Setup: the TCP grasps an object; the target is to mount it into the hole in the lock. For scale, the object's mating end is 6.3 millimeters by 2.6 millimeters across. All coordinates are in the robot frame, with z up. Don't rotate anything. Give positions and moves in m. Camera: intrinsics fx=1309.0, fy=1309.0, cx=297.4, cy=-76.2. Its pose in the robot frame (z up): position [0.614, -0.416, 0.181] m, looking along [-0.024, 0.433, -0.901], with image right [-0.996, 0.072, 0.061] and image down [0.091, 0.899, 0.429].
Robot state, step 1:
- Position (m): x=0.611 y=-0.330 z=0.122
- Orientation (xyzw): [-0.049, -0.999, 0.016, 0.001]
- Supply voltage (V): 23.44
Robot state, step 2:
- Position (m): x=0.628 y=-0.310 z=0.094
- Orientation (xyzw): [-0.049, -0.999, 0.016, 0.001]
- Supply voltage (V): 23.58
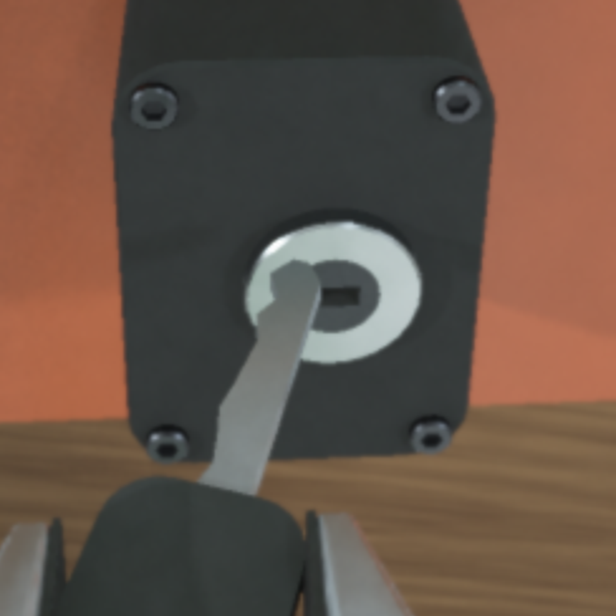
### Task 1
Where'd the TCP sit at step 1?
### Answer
x=0.611 y=-0.330 z=0.122

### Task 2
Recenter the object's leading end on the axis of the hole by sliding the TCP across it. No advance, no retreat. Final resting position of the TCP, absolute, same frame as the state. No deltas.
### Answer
x=0.624 y=-0.298 z=0.094

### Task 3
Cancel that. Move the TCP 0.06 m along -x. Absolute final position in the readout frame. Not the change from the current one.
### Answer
x=0.568 y=-0.310 z=0.094

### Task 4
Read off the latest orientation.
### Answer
[-0.049, -0.999, 0.016, 0.001]
